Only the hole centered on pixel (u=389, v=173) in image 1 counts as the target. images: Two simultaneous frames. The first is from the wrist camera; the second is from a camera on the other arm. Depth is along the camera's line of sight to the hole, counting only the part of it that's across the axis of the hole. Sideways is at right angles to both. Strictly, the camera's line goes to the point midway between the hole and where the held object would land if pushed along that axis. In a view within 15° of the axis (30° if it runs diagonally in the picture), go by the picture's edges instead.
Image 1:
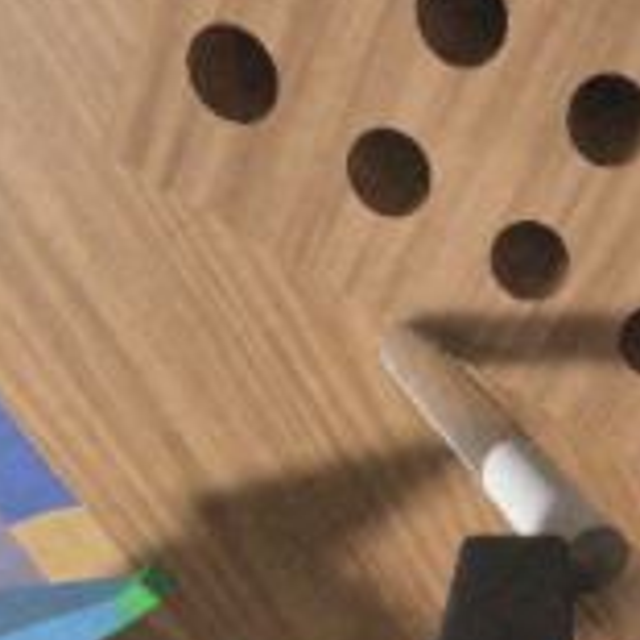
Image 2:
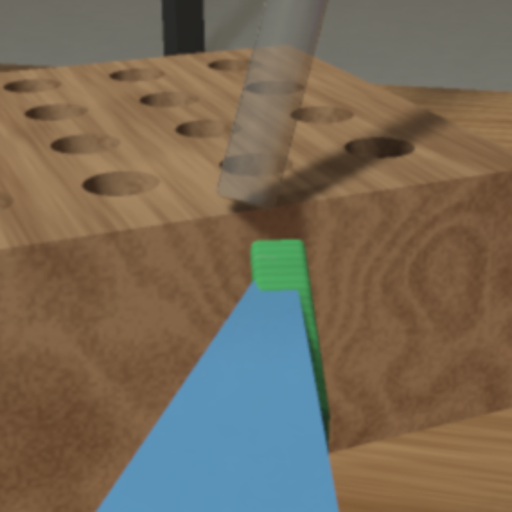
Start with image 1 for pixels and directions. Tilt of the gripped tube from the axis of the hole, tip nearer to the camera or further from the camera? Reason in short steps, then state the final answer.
Tip at x=404, y=344
50 mm back along its center line: x=511, y=466
If it were straight, that would be at x=339, y=488
The difference has a component of 83.1 px nearer to the camera
At about 6.11 px/mm, that's 83.1 / 6.11 = 13.6 mm
Its rear end leans asin(13.6 / 50) = 16° that way, so its tip points further from the camera
So: further

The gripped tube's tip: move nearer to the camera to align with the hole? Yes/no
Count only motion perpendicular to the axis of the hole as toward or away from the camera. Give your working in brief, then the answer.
Image 1: tip at x=404, y=344, hole at x=389, y=173
Image 2: tip at x=244, y=202, hole at x=120, y=183
Let g be the gap along the axis, d the offset away from image 1's camera, and s the offset to the right in image 1
s ≈ 15.1 mm
In image 1 it looks 20.9 mm out along the axis: 0.32 g + 0.94 d - 0.12 s = 20.9
In image 2 it looks -4.3 mm out along the axis: 0.95 g - 0.32 d + 0.07 s = -4.3
Solving: g = 2.2 mm, d = 23.4 mm
So: yes

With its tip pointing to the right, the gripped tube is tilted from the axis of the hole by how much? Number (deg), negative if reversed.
-22

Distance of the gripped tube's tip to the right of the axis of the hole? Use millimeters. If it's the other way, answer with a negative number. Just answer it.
15.1

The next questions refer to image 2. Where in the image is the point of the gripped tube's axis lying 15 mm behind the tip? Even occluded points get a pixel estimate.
x=267, y=113

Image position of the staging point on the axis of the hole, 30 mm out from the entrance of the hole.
x=110, y=12

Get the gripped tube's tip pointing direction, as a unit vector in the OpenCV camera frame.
[-0.25, 0.97, -0.02]

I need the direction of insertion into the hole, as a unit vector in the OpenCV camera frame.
[0.01, 0.92, 0.38]

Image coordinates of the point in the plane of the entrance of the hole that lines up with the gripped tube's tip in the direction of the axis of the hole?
x=244, y=215

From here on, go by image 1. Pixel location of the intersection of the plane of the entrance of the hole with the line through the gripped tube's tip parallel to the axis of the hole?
x=406, y=339

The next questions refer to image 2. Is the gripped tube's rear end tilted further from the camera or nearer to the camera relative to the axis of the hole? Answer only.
further

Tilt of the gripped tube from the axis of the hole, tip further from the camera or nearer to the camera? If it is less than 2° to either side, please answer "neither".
nearer
